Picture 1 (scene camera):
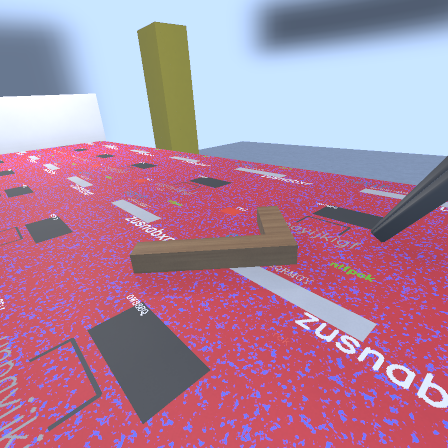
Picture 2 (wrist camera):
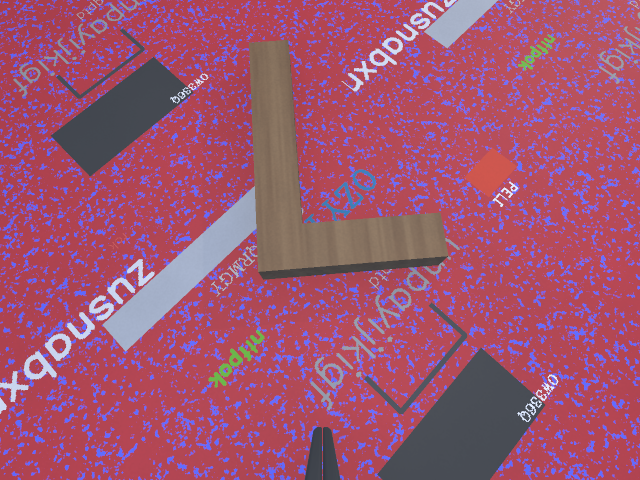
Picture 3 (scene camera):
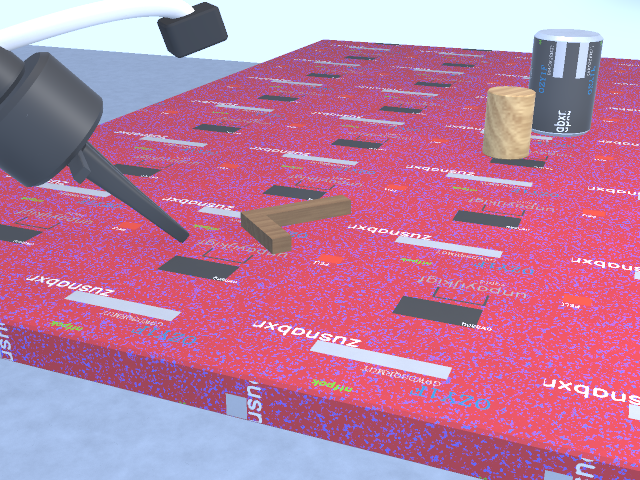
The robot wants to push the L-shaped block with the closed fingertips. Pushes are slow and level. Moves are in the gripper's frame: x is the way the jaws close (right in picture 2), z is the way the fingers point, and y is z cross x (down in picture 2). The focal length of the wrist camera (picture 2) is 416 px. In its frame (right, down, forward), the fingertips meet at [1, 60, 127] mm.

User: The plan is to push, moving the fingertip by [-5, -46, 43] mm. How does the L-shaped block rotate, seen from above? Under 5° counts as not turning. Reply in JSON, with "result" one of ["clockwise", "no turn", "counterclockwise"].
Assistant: {"result": "no turn"}

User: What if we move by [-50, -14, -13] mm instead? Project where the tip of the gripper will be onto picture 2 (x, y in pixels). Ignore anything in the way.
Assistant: [132, 441]

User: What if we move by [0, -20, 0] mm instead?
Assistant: [322, 387]

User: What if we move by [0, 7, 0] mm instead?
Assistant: [322, 452]

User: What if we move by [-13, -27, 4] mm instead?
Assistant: [276, 357]
